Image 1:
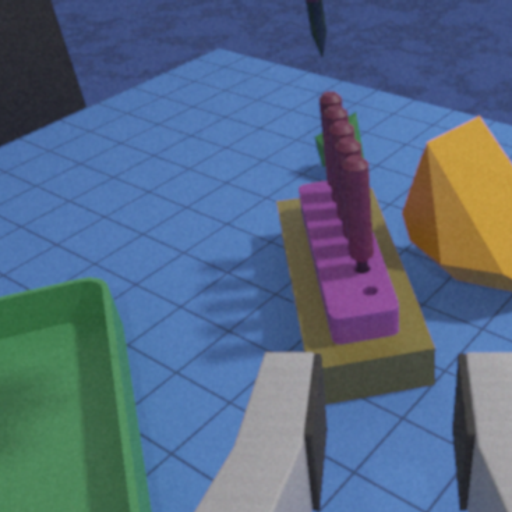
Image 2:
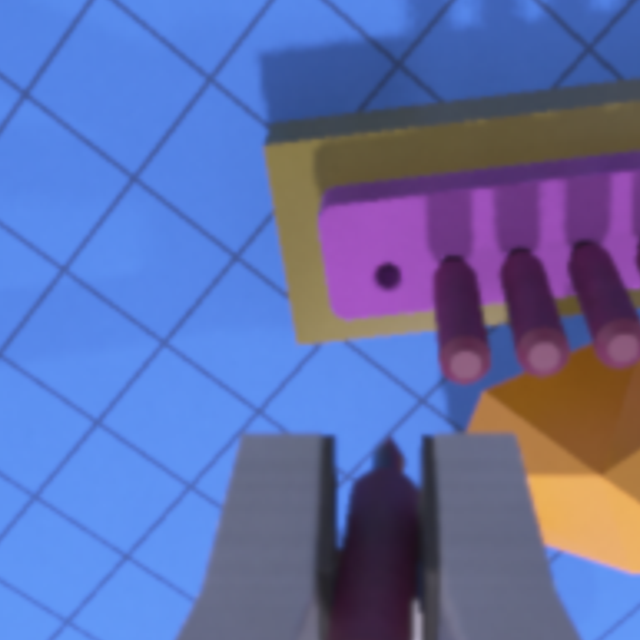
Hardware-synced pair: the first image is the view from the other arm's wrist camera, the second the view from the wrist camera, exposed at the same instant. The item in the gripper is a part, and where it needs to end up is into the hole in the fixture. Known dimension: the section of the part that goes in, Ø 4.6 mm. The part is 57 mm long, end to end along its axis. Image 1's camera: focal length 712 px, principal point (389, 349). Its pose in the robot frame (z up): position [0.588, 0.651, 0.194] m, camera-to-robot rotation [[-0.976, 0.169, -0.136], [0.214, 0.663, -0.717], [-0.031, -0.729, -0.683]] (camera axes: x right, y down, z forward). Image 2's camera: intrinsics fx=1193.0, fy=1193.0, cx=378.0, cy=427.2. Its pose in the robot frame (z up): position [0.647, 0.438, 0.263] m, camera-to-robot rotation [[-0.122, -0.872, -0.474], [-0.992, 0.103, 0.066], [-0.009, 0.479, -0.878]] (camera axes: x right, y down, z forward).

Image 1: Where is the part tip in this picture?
(322, 56)

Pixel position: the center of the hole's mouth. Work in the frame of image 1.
(369, 290)

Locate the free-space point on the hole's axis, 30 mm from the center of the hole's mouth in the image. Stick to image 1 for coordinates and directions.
(364, 220)

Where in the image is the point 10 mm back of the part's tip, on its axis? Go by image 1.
(316, 20)

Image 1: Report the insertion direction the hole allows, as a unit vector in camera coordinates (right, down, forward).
[0.03, 0.73, 0.68]

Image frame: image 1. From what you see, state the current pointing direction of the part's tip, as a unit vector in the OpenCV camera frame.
[0.08, 0.69, 0.72]

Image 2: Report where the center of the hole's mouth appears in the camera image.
(388, 276)

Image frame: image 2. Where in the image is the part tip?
(390, 438)

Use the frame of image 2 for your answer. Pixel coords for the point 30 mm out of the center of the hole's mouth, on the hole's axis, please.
(387, 336)

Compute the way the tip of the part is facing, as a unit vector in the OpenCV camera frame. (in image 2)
[0.05, -0.43, 0.90]

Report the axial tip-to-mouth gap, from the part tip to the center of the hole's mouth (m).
0.0850 m

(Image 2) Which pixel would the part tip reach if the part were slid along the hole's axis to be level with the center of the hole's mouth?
(390, 234)

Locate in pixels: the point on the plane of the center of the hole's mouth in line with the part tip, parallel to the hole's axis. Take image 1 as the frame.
(344, 291)

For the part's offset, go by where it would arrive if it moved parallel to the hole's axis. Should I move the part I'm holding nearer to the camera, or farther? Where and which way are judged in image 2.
I should move it farther.

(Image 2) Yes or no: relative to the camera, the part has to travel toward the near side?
No

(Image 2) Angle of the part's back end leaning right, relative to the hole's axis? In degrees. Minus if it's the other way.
-3

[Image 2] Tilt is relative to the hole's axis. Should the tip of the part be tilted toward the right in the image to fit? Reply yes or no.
no

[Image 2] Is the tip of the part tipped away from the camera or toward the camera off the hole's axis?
Away

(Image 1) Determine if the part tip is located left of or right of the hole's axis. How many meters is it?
Left, 0.0090 m

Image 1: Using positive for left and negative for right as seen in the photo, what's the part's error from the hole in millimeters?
+9.0 mm

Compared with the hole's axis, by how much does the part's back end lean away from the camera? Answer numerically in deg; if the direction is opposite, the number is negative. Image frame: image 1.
-3
